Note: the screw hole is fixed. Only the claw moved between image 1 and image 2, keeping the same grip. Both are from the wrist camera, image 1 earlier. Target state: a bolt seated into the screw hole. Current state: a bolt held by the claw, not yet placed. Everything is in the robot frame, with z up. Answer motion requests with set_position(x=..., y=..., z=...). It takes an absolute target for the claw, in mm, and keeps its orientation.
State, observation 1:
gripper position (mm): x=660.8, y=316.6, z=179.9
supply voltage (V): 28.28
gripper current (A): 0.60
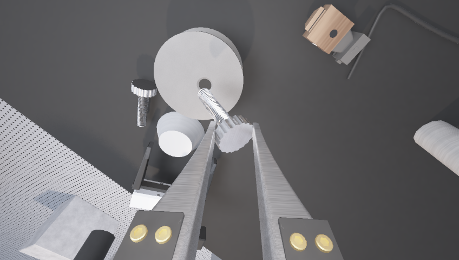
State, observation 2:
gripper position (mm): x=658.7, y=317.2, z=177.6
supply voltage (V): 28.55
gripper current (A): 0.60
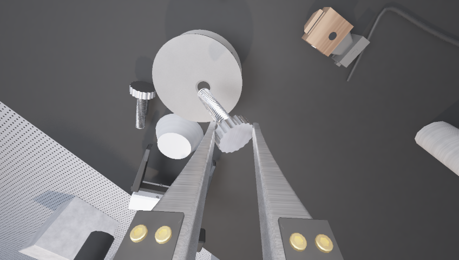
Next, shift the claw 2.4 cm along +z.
set_position(x=658.7, y=317.2, z=201.6)
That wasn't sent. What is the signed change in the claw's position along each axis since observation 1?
x=-2.1, y=0.6, z=-2.3
